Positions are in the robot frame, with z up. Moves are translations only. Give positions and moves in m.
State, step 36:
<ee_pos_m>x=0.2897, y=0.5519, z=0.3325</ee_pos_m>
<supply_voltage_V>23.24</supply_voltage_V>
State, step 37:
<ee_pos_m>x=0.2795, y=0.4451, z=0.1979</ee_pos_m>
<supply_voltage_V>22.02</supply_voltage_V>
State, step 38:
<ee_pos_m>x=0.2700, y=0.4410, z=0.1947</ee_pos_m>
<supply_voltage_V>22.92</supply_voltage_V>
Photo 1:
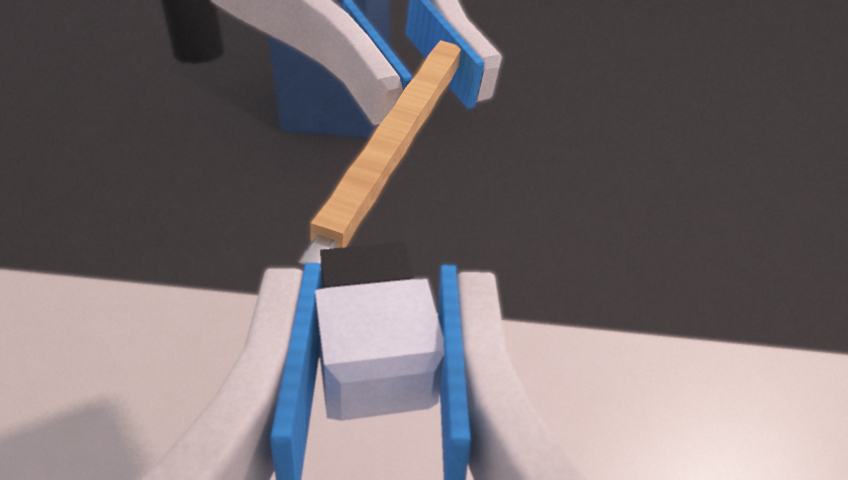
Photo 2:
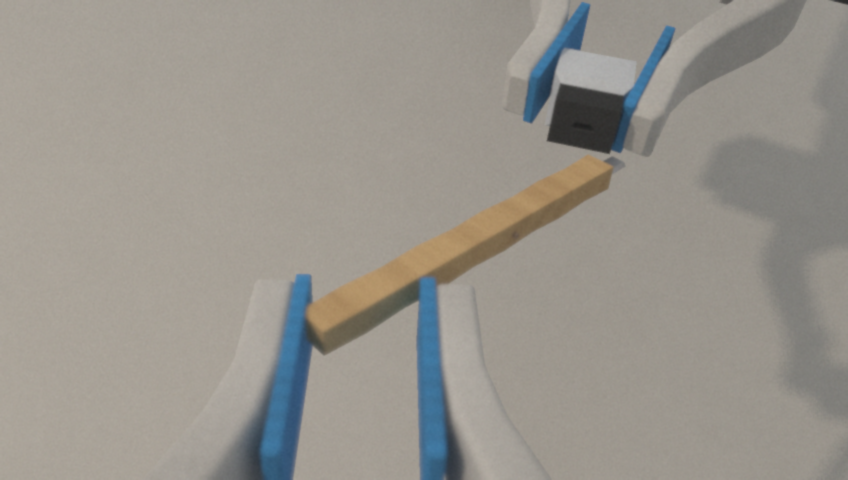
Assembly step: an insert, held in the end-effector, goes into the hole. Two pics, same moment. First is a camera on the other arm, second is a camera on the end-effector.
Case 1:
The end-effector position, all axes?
x=0.2700, y=0.4410, z=0.1947

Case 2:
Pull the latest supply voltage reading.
22.92 V
